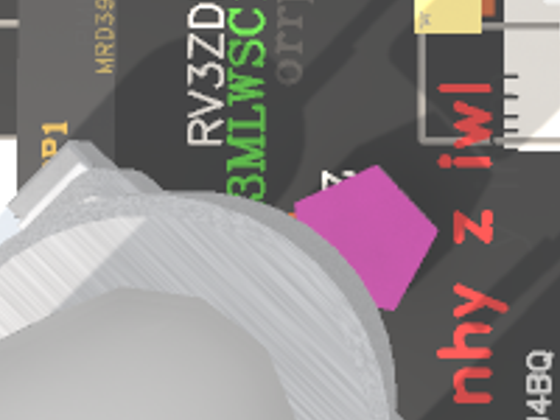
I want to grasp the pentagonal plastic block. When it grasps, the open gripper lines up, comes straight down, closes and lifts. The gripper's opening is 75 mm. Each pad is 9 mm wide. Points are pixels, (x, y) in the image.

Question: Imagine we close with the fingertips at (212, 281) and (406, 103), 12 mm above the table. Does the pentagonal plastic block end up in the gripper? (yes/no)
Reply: no
